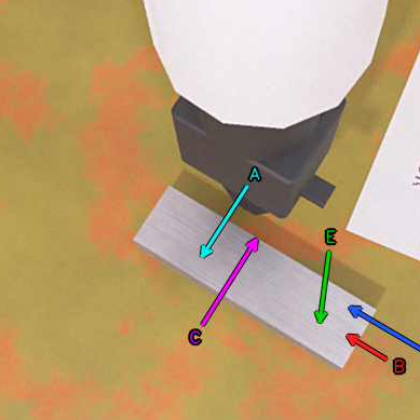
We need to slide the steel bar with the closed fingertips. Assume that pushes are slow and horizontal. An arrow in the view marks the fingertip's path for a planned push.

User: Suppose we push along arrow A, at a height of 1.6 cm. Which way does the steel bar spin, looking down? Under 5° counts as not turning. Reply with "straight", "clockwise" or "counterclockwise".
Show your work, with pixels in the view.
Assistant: The push goes from (247, 186) to (202, 255).
In the view, it goes mostly down.
The center of mass is at (252, 277).
The push's line passes left of the center of mass.
Pushing down, left of the center of mass, turns it counterclockwise.
Answer: counterclockwise
